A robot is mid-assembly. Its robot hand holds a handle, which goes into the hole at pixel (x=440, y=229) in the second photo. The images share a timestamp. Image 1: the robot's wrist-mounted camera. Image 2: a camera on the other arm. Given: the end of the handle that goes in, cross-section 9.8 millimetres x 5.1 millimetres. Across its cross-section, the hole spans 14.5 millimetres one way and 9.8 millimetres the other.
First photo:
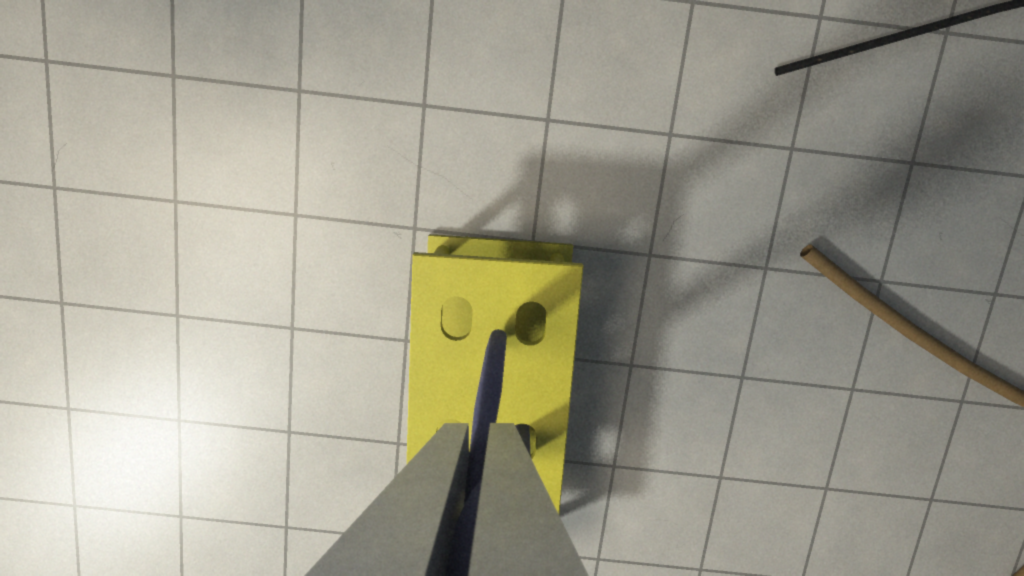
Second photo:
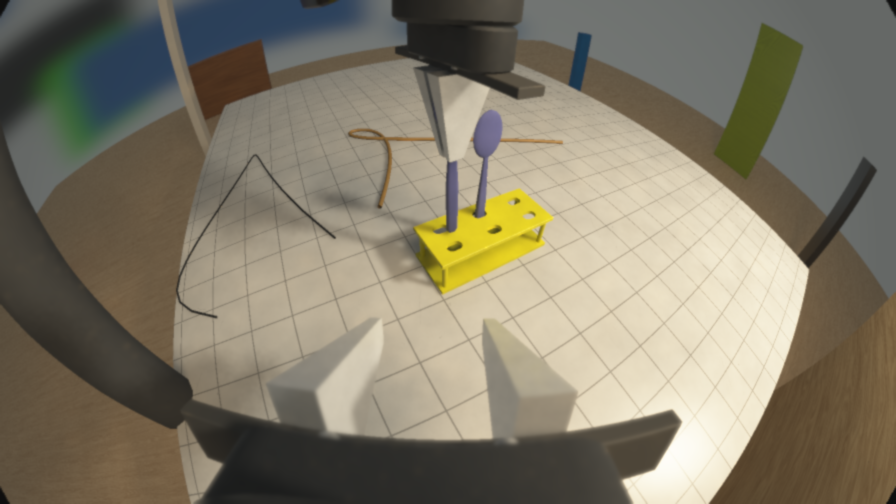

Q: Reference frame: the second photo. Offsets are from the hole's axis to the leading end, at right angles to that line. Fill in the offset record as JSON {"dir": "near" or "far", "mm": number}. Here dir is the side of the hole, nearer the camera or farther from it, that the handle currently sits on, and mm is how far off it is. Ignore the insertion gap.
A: {"dir": "near", "mm": 6.3}
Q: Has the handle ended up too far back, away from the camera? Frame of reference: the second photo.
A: No
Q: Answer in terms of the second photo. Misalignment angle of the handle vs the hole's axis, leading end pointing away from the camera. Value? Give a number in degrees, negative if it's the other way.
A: 2
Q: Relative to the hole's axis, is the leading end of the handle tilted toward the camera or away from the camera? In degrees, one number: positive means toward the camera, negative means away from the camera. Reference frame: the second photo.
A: -2
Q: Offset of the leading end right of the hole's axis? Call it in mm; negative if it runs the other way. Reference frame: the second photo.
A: 9.6
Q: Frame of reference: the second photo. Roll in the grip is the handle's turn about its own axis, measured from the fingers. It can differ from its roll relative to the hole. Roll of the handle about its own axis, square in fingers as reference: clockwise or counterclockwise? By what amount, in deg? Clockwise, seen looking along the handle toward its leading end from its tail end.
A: clockwise, 17°
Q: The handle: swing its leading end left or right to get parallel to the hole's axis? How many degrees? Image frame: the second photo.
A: left, 1°
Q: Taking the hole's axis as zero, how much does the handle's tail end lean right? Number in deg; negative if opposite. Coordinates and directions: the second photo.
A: -1
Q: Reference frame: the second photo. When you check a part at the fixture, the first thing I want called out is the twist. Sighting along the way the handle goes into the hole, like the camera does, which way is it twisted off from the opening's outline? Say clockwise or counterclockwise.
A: clockwise
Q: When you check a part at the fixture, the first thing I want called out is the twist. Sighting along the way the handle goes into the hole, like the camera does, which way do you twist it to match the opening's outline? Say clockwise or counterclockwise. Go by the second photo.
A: counterclockwise
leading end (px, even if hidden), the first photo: (496, 340)
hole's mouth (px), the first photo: (530, 323)
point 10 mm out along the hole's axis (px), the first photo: (531, 333)
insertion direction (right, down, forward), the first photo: [0.01, -0.24, 0.97]
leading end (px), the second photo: (451, 231)
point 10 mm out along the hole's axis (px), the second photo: (440, 220)
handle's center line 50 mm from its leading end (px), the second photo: (451, 184)
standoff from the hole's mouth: 3.9 mm
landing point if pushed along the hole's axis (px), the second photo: (451, 234)
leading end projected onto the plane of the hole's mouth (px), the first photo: (497, 336)
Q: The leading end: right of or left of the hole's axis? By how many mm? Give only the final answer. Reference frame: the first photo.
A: left, 10.6 mm
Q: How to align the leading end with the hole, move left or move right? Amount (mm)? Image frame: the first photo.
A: right, 10.6 mm
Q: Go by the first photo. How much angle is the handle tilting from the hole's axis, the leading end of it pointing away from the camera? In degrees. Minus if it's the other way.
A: 2
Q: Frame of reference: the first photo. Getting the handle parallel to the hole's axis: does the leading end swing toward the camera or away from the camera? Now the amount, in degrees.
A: toward, 2°
